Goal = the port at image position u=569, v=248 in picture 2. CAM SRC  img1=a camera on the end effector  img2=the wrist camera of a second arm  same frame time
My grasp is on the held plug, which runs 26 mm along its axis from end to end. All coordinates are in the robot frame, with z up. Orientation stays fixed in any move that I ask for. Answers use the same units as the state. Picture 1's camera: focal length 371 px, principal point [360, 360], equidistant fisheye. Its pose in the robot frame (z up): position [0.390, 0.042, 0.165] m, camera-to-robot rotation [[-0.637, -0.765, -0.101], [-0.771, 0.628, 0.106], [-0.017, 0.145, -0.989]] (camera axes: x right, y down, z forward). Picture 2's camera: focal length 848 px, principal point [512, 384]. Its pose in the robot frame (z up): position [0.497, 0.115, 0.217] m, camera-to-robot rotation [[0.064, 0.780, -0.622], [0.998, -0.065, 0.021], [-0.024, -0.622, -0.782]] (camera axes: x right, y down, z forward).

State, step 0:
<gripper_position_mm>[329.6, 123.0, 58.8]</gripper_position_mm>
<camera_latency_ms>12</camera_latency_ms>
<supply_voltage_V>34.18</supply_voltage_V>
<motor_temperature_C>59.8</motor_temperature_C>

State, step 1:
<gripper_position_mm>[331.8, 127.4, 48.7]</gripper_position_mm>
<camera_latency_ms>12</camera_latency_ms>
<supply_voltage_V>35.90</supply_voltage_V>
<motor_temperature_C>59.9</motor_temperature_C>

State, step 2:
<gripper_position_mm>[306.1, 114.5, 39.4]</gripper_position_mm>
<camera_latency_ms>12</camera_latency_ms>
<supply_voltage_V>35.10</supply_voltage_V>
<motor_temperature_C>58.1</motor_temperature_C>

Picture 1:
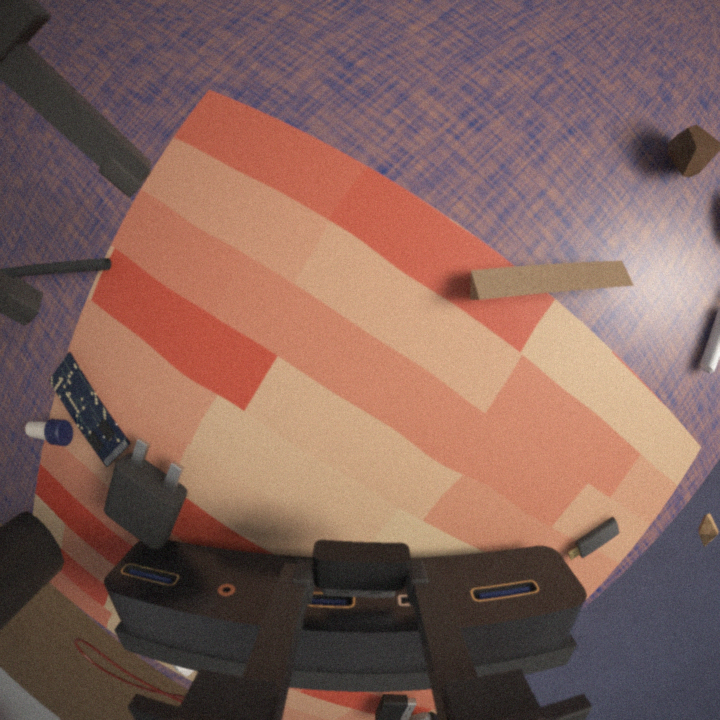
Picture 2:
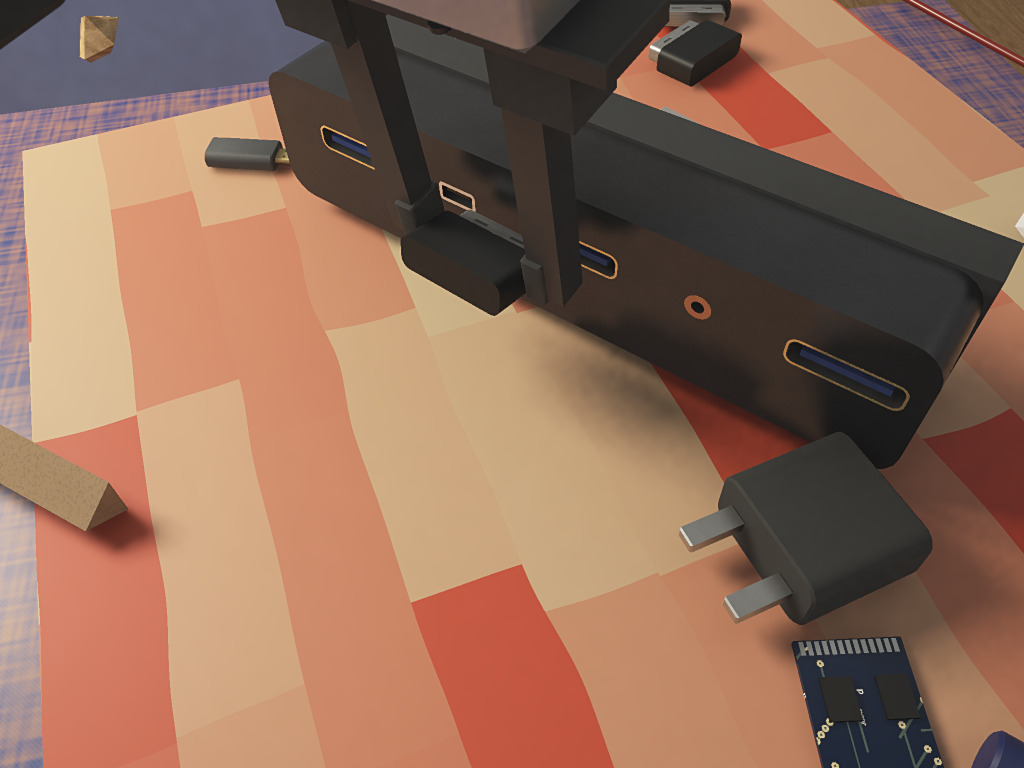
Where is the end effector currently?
[306.1, 114.5, 39.4]

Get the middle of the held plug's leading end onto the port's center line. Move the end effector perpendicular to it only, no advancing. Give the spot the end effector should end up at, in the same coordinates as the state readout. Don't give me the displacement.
[317.8, 128.8, 38.2]

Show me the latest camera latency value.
12 ms

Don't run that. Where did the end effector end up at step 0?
[329.6, 123.0, 58.8]
